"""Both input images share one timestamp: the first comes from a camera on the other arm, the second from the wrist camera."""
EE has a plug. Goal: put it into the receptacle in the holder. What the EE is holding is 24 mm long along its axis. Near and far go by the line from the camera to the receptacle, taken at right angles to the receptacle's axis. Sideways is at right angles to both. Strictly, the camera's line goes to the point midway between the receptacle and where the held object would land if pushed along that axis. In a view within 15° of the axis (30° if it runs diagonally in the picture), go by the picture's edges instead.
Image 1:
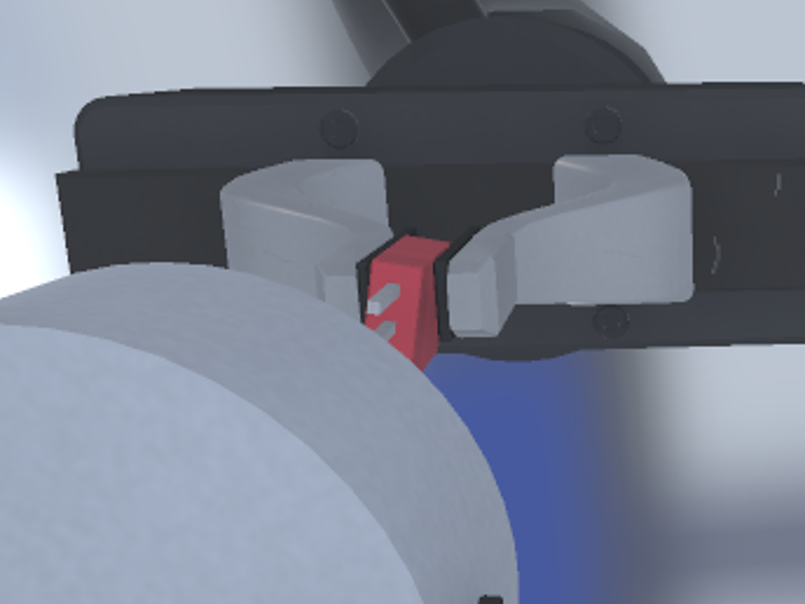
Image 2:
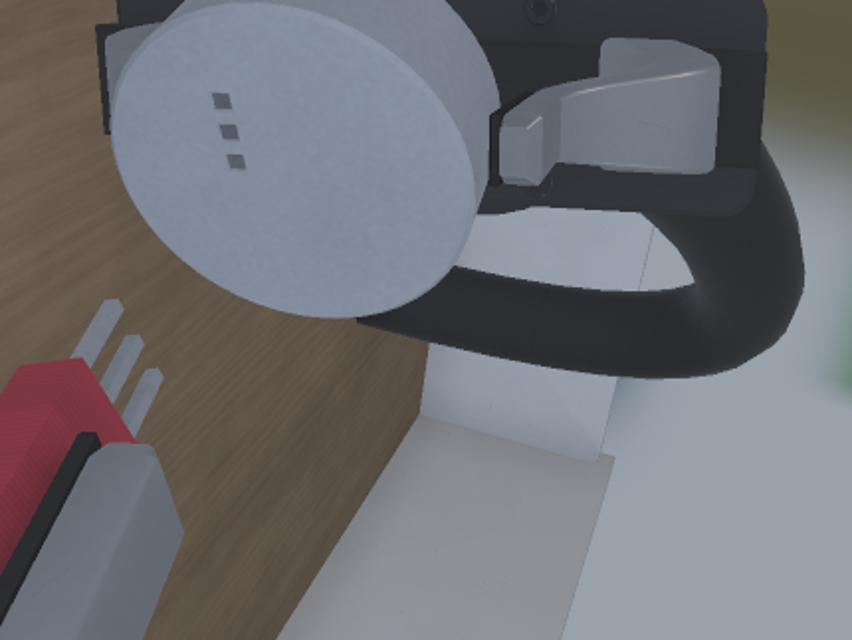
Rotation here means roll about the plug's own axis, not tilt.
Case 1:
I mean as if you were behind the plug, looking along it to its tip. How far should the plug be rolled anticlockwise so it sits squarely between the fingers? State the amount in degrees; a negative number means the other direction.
-11

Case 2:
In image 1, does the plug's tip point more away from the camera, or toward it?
Toward
